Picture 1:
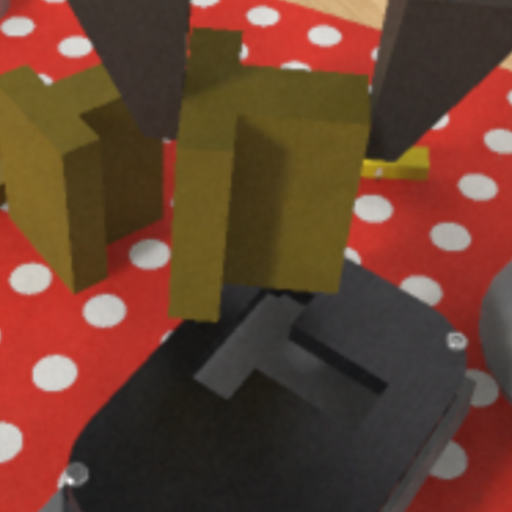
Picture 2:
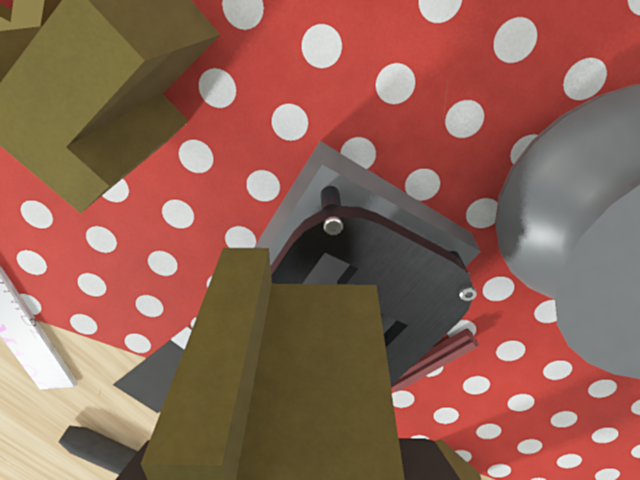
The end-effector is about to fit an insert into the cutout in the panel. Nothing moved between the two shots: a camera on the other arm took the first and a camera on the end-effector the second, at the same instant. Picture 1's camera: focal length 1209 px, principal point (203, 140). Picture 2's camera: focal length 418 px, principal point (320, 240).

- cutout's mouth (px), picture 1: (301, 362)
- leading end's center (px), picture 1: (256, 260)
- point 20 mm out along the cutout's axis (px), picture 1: (317, 299)
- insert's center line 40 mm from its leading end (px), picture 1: (274, 112)
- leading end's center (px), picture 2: (302, 306)
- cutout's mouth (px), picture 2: (345, 319)
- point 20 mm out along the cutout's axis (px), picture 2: (351, 381)
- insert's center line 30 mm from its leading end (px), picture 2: (293, 429)
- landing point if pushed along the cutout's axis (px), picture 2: (303, 276)
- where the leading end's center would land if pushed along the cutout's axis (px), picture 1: (249, 295)
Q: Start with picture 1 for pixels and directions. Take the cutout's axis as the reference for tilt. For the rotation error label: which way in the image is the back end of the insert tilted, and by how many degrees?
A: Left, 3°
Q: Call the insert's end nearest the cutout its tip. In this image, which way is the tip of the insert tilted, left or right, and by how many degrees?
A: Right, 3 degrees
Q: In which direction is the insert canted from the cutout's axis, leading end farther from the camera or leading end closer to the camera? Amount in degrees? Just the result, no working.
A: 0 degrees
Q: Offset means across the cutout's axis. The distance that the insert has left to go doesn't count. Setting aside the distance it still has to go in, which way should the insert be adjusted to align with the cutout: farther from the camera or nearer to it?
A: Nearer
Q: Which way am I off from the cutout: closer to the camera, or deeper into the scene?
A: Deeper into the scene.
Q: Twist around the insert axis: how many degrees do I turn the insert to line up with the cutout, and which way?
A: 31°, clockwise
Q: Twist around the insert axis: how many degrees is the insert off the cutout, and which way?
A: 31°, counterclockwise
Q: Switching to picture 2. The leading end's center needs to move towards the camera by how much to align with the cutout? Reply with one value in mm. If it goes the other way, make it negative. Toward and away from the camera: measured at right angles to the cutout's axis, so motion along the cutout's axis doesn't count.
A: -16
